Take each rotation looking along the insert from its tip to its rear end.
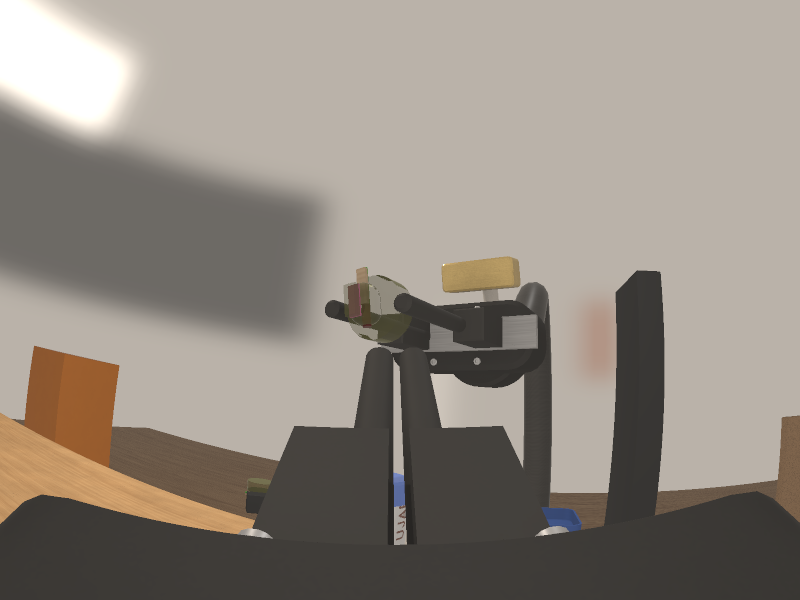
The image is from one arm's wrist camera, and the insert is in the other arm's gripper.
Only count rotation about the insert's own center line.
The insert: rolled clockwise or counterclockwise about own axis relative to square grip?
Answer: counterclockwise
